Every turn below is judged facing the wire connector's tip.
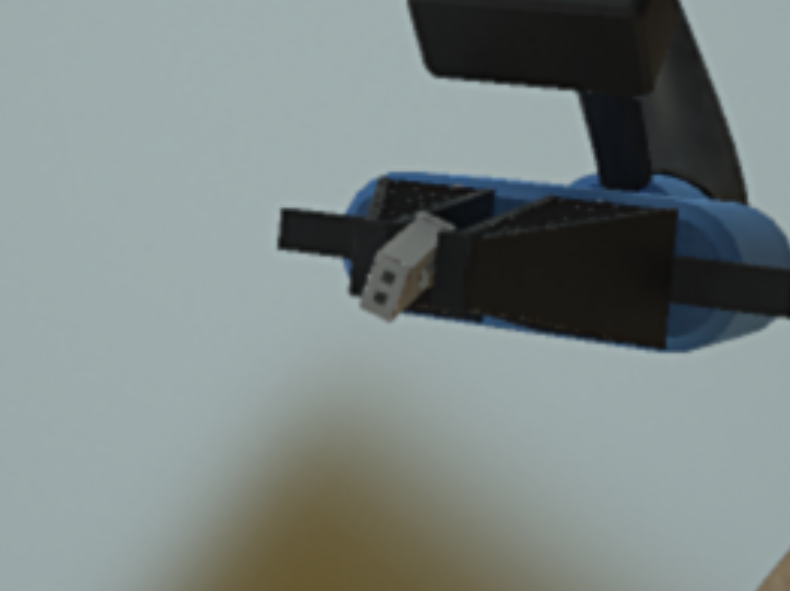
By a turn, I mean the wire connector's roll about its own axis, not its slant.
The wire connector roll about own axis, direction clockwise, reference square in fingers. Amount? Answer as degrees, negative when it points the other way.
21
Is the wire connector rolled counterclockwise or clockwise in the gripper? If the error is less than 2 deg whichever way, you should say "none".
clockwise
